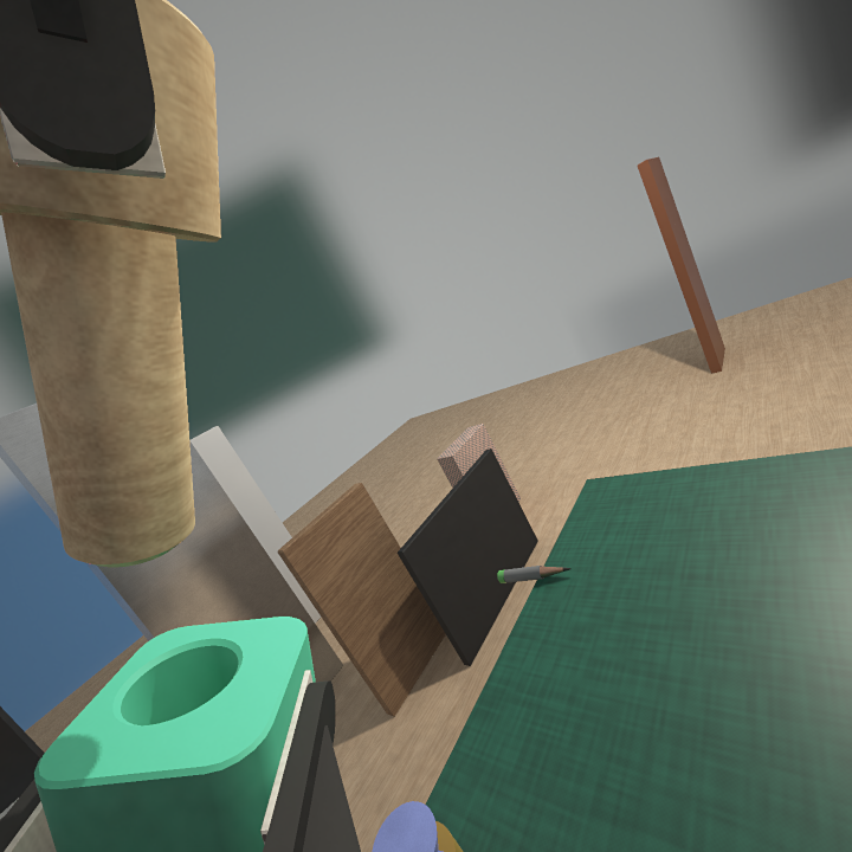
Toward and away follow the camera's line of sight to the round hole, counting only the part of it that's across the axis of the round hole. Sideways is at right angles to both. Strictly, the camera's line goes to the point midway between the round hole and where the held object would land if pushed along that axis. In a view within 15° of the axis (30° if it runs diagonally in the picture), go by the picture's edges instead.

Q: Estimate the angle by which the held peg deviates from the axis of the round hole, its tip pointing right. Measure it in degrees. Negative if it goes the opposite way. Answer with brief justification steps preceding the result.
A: Tip at (135, 541)
30 mm back along its center line: (111, 349)
If it were straight, that would be at (90, 346)
The difference has a component of 20.1 px right
At about 8.87 px/mm, that's 20.1 / 8.87 = 2.3 mm
Its back end leans asin(2.3 / 30) = 4° that way, so its tip points left
Answer: -4
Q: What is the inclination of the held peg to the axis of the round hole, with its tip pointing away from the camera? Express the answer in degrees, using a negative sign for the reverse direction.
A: 14
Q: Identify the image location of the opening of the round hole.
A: (181, 676)
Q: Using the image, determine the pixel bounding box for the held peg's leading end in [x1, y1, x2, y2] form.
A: [83, 519, 181, 567]
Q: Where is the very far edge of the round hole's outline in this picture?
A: (175, 650)
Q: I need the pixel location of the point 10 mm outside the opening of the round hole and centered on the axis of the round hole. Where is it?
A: (169, 623)
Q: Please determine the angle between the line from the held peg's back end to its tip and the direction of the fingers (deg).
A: 15 degrees
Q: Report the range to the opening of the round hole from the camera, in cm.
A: 9.3 cm
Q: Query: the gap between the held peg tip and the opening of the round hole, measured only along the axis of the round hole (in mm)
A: 25.1 mm
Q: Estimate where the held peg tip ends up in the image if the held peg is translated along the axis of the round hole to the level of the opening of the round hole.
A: (167, 682)
